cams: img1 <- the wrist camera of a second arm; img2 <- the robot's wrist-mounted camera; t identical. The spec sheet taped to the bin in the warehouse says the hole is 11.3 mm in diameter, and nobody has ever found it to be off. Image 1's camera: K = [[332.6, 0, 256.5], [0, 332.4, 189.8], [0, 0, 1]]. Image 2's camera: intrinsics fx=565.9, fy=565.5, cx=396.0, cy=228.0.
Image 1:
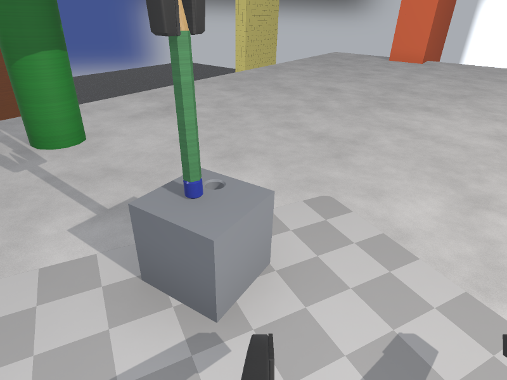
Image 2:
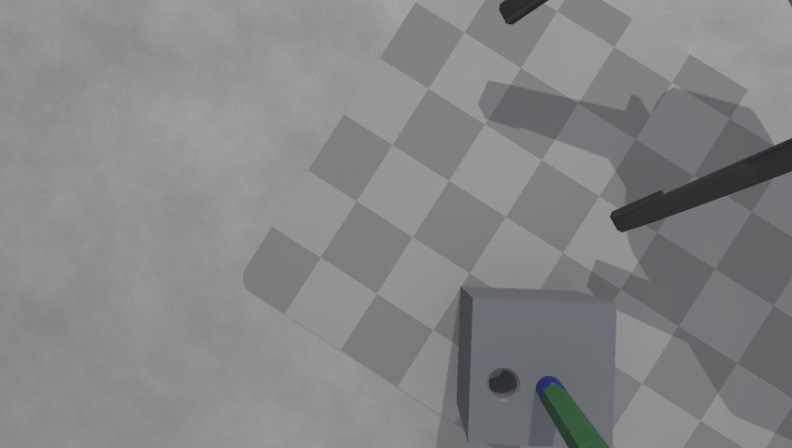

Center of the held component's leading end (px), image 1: (194, 195)
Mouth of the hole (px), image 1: (214, 184)
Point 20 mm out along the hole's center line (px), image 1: (213, 153)
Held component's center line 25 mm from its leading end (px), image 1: (190, 153)
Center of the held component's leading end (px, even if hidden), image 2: (548, 387)
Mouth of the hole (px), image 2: (503, 384)
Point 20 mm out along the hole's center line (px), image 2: (512, 398)
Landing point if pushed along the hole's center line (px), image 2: (548, 387)
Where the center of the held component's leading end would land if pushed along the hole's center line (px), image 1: (194, 196)

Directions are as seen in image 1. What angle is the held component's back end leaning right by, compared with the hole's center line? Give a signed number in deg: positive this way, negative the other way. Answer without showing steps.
-1

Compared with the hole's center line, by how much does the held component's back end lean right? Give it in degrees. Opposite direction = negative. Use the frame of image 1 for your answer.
-1

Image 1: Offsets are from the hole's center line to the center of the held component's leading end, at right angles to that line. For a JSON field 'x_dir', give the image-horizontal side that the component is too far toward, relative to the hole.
left

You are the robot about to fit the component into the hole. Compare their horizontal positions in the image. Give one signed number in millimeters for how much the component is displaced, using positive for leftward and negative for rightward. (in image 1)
+12 mm

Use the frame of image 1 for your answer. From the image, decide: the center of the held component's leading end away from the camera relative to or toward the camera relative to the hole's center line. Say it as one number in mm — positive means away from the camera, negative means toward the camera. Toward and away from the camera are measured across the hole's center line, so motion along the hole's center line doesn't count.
-13

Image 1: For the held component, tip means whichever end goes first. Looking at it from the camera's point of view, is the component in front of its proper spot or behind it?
front

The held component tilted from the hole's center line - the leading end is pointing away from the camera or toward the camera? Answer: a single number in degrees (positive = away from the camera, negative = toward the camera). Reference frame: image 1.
-3

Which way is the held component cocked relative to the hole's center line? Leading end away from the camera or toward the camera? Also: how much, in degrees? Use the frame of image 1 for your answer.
Toward, 3°

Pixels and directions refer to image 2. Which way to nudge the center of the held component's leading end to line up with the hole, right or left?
Left

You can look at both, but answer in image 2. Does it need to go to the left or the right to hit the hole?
left
